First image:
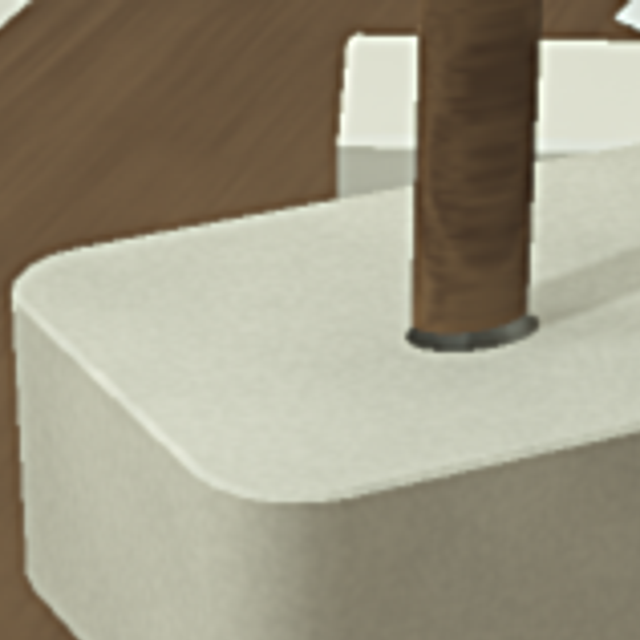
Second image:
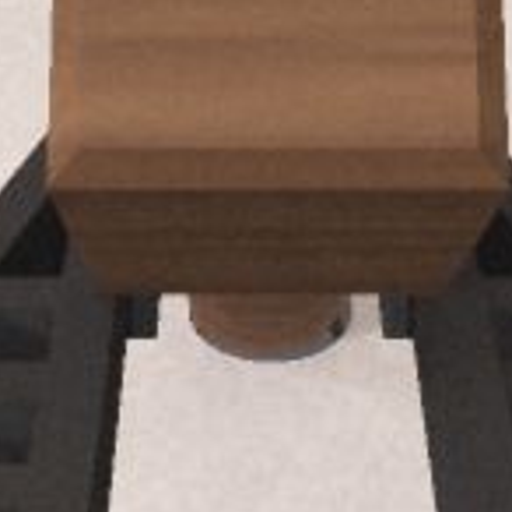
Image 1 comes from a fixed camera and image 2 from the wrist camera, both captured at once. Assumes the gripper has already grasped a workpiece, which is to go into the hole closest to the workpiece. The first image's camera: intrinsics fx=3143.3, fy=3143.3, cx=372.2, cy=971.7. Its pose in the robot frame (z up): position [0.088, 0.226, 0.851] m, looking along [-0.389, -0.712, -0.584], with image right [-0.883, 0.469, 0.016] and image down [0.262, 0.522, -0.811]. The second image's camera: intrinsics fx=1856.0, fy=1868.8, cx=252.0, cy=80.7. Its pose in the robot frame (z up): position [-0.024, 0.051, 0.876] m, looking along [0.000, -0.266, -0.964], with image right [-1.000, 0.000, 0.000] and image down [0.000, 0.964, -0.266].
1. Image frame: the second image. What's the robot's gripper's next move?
It's lined up and straight, so slide it straight in.
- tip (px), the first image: (469, 315)
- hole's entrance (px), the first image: (472, 330)
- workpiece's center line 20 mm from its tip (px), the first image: (479, 58)
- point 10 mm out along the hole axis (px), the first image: (477, 206)
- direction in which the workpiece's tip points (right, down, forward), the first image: [-0.02, 0.81, 0.58]
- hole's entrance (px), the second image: (270, 309)
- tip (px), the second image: (263, 310)
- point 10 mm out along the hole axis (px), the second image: (272, 285)
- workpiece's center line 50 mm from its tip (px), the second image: (270, 131)
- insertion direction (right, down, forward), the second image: [0.00, 0.27, 0.96]
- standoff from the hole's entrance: 1.4 mm
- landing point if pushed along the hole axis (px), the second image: (263, 313)
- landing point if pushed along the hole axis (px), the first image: (469, 332)
